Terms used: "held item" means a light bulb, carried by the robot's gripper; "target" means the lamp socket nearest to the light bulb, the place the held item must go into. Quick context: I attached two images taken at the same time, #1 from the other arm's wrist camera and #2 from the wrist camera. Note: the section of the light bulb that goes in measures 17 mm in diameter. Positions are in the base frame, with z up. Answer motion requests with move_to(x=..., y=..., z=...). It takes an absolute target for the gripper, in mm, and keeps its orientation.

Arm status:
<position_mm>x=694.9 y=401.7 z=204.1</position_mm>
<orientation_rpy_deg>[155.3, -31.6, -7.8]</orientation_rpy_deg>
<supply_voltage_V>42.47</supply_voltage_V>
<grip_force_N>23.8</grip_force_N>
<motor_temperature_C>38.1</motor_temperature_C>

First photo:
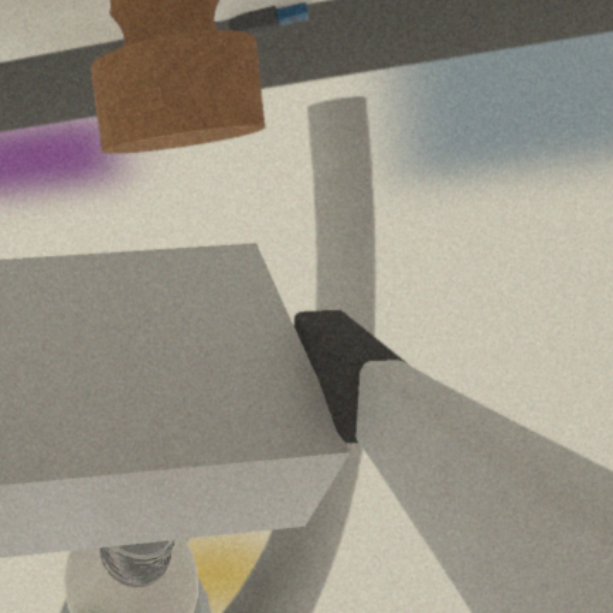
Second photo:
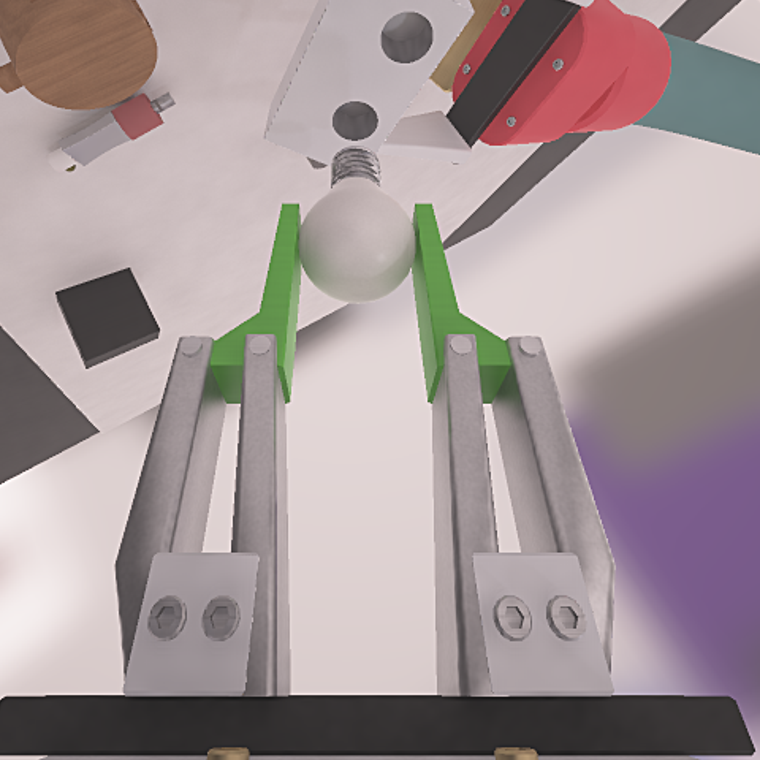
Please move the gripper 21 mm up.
move_to(x=694.9, y=401.7, z=225.1)
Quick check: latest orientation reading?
[155.3, -31.6, -7.8]
